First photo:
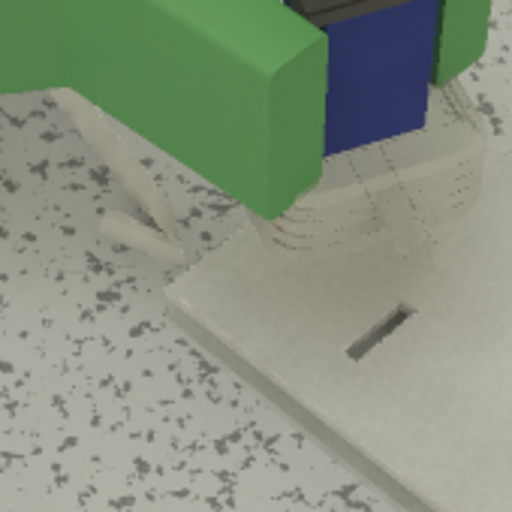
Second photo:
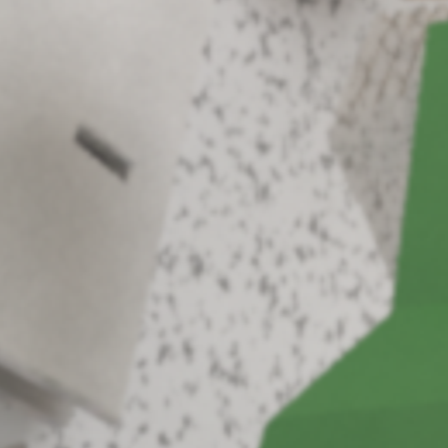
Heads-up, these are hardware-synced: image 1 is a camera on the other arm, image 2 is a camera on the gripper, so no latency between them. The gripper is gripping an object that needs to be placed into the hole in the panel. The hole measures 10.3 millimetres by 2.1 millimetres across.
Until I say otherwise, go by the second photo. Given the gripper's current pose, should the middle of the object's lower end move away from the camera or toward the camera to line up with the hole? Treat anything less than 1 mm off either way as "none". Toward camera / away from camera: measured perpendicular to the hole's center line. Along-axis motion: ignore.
toward
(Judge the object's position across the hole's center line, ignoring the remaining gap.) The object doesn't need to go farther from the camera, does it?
No, it doesn't.
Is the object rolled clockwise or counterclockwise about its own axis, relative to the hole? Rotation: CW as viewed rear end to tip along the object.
clockwise
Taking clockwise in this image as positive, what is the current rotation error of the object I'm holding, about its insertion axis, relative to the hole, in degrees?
+23.6°
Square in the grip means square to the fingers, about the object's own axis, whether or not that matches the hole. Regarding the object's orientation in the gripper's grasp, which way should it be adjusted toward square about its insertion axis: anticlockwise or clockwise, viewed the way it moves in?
Anticlockwise
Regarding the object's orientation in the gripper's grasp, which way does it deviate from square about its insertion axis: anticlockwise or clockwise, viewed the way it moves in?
Clockwise
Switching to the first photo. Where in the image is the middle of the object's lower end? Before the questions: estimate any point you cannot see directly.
(346, 205)
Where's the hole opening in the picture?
(379, 329)
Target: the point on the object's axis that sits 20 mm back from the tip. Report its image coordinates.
(354, 82)
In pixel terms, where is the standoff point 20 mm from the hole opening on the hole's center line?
(388, 224)
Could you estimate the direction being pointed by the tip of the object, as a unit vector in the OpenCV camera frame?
[-0.06, 0.56, 0.83]
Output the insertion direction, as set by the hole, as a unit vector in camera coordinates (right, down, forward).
[-0.06, 0.56, 0.83]
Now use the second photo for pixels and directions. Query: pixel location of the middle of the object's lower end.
(342, 163)
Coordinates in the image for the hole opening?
(105, 153)
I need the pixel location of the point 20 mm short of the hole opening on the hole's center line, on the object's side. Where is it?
(275, 128)
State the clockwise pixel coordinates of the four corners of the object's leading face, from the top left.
(329, 123), (358, 192), (354, 202), (325, 132)
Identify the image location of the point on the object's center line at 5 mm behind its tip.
(386, 156)
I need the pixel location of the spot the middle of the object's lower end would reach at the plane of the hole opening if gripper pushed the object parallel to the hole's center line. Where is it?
(124, 193)
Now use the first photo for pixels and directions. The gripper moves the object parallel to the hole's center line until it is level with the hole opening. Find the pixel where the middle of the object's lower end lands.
(338, 341)
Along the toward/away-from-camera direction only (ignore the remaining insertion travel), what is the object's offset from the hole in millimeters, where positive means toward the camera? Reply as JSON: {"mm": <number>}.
{"mm": 2.3}
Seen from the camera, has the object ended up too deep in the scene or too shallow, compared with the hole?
Too shallow
